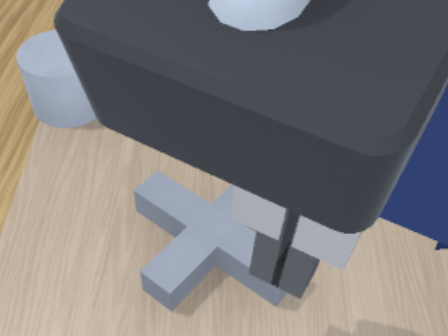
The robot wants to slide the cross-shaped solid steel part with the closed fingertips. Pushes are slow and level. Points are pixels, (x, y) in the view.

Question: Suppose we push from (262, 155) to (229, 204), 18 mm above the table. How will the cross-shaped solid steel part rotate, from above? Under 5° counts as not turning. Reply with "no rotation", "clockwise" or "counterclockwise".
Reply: no rotation
